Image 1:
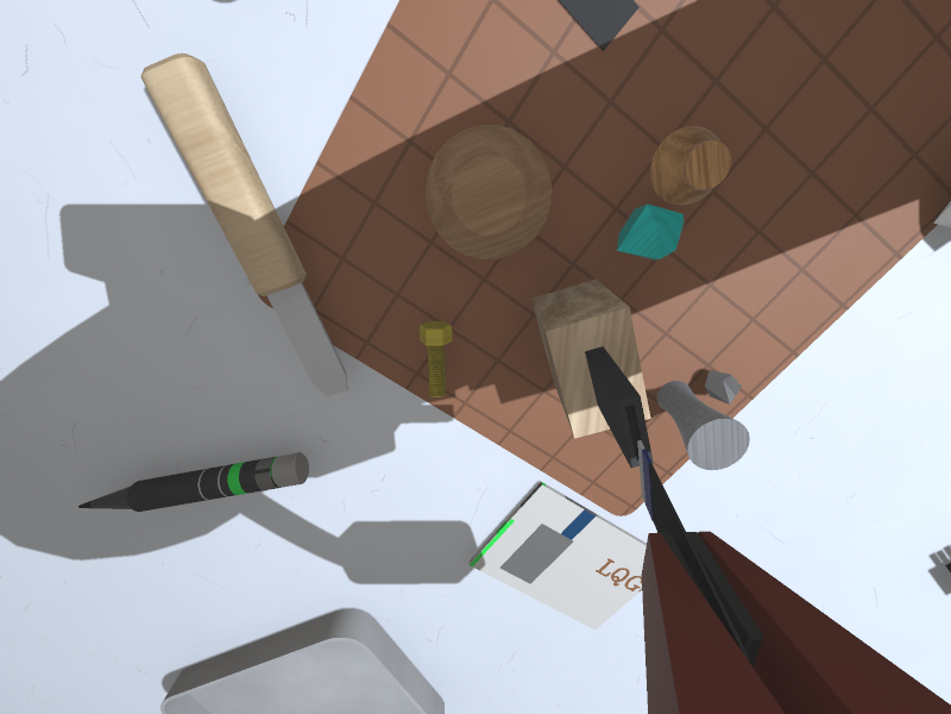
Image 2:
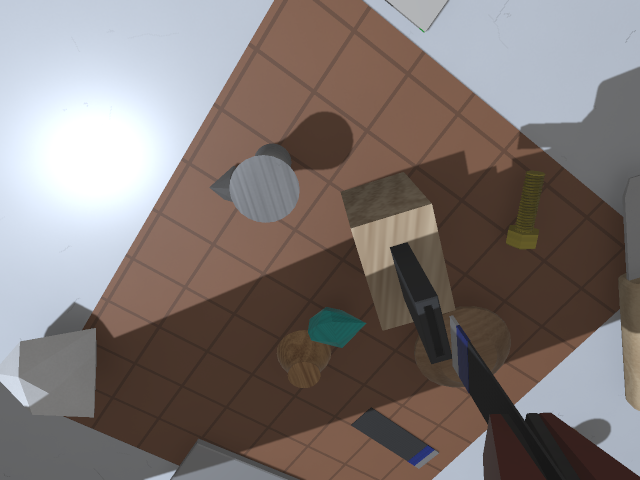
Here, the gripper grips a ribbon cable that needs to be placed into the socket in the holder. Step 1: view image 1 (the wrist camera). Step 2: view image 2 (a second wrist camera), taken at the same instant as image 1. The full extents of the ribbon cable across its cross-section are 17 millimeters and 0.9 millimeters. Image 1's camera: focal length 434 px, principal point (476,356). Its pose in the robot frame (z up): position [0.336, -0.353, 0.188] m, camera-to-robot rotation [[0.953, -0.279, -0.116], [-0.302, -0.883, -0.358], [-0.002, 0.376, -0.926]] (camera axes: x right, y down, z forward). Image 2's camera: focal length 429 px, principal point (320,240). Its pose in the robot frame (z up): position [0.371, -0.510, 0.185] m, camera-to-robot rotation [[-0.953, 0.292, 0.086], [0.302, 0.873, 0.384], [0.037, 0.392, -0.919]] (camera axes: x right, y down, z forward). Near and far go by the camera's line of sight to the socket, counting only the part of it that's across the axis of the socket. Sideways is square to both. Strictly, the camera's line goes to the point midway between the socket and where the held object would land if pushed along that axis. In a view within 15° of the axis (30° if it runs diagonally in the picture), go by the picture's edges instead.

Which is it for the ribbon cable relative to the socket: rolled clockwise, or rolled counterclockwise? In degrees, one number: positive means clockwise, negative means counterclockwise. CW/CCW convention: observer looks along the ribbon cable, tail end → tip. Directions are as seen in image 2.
7
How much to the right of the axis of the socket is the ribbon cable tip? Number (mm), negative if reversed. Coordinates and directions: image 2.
3.2
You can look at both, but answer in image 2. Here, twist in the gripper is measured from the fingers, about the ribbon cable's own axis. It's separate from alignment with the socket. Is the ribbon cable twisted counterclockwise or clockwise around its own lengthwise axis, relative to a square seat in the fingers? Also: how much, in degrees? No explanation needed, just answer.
9 deg counterclockwise
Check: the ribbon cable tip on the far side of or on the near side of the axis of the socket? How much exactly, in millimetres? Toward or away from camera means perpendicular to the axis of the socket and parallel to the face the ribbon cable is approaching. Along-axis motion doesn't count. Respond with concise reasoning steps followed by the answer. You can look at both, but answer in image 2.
Image 2: tip at (452,341), socket at (434,332)
Image 1: tip at (641,468), socket at (635,434)
Let g be the gap along the axis, d the offset away from image 2's camera, and s the offset to the right in image 2
s ≈ 3.2 mm
In image 2 it looks 3.9 mm out along the axis: 0.62 g + 0.78 d - 0.02 s = 3.9
In image 1 it looks 8.3 mm out along the axis: 0.6 g - 0.79 d - 0.08 s = 8.3
Solving: g = 10.2 mm, d = -3.1 mm
Final answer: 3.1 mm to the near side
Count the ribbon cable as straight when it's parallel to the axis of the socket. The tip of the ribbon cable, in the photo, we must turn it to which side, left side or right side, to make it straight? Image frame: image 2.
right
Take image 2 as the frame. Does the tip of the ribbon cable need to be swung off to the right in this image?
Yes.
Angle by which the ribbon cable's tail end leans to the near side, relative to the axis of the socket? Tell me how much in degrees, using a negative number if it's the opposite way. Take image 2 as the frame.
-4
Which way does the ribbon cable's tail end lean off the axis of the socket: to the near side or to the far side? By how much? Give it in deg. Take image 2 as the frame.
4 deg to the far side
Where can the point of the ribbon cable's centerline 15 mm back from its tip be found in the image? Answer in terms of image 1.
(658,506)
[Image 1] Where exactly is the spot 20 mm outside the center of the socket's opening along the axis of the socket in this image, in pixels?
(664,479)
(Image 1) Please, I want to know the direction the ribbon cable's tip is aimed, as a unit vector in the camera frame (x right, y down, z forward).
[0.09, -0.34, 0.94]
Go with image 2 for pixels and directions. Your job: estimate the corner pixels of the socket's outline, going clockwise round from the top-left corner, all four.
(424,307), (432,305), (444,355), (437,357)
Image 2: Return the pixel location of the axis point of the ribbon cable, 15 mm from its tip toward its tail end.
(478,382)
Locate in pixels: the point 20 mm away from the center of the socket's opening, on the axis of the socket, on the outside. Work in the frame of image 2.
(457,380)
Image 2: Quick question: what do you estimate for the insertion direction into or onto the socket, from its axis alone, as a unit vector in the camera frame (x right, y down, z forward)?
[-0.04, -0.39, 0.92]
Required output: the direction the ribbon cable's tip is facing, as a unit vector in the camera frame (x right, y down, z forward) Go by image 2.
[-0.12, -0.42, 0.90]
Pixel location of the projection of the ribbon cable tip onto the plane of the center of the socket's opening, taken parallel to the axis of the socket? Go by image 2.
(441,319)
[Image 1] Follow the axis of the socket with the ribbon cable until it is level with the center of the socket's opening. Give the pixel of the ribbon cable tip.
(628,446)
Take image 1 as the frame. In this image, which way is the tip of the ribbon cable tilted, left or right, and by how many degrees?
Right, 3 degrees
